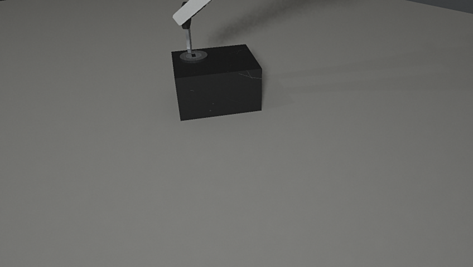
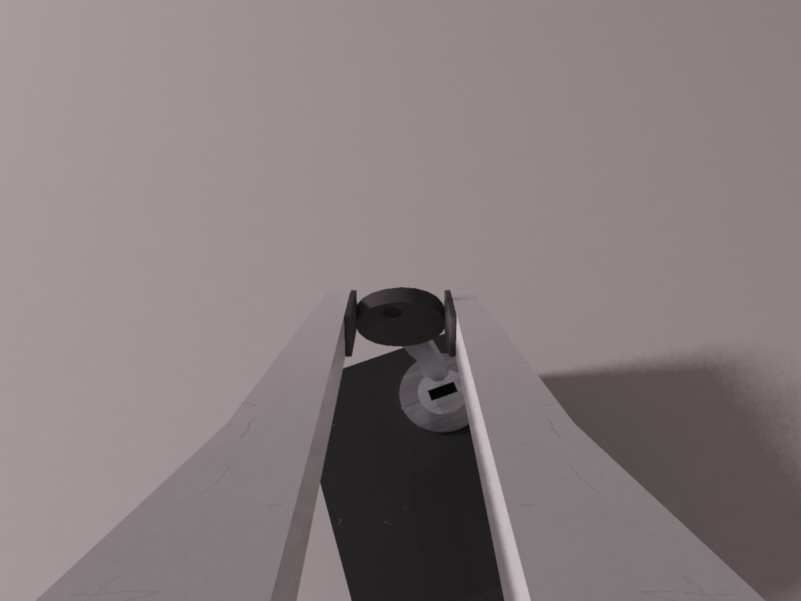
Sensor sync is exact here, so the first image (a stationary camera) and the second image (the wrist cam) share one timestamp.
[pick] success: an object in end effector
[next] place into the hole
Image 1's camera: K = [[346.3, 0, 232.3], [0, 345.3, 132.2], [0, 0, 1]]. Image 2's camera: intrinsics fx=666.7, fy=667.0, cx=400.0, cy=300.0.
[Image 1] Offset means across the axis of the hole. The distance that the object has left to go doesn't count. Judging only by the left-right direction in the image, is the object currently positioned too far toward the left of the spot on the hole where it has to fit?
Yes
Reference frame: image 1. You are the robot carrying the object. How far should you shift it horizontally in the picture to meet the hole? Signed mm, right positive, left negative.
+2.7 mm
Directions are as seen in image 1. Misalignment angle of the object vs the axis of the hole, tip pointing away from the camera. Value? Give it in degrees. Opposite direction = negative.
12.3
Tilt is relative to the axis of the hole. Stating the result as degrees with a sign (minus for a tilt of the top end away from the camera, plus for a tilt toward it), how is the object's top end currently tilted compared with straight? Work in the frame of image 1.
+12.3°
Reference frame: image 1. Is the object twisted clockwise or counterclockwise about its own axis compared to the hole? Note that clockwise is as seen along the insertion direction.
clockwise
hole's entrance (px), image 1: (193, 55)
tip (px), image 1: (189, 52)
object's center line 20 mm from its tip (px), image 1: (187, 28)
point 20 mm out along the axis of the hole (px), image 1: (190, 29)
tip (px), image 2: (438, 376)
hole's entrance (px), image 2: (442, 391)
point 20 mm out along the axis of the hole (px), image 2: (437, 349)
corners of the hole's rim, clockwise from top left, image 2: (427, 390), (453, 381), (458, 391), (431, 400)
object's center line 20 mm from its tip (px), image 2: (414, 340)
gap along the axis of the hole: 2.9 mm
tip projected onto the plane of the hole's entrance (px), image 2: (439, 382)
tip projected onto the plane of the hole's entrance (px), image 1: (190, 55)
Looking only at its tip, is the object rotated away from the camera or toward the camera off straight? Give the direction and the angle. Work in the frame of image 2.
Away from the camera, 3.0°
